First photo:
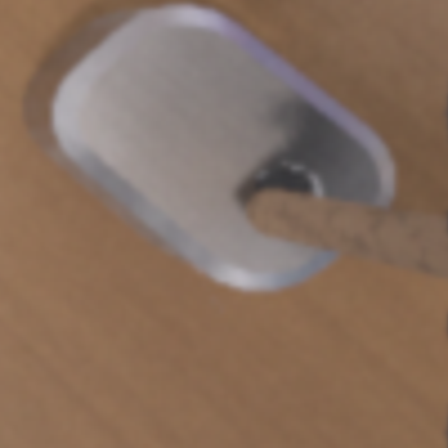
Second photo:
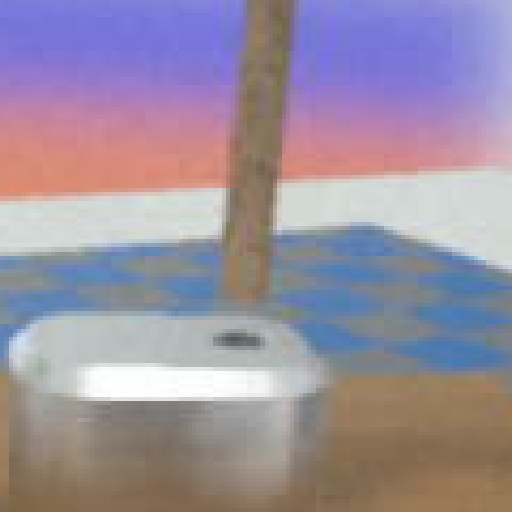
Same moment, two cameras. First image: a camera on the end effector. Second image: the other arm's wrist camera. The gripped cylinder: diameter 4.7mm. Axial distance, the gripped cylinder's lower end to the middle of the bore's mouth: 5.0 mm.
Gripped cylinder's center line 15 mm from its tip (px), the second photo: [257, 137]
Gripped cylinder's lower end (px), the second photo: [241, 298]

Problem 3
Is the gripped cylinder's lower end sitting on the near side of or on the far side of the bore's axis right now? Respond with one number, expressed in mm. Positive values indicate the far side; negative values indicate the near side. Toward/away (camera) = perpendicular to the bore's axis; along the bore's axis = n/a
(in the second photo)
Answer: -3.2

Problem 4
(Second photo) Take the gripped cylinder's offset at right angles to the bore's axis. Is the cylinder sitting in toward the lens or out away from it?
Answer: in
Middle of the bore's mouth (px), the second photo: [239, 339]
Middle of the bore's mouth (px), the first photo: [287, 191]
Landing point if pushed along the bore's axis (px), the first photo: [255, 207]

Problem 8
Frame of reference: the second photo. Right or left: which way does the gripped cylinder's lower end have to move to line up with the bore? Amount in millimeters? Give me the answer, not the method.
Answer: Right, 0.1 mm

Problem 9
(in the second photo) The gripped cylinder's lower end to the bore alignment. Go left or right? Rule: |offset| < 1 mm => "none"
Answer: none
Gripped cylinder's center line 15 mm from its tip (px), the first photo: [364, 231]
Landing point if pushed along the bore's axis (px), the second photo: [237, 349]
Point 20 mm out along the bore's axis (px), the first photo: [380, 218]

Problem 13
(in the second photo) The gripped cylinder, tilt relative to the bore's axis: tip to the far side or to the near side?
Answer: Near side

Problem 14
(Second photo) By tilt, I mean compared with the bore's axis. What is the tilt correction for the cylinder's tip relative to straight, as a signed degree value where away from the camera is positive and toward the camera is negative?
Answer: +6°
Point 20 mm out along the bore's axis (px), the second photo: [253, 133]
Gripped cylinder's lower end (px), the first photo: [274, 213]

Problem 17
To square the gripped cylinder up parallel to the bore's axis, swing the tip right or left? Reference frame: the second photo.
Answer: Right
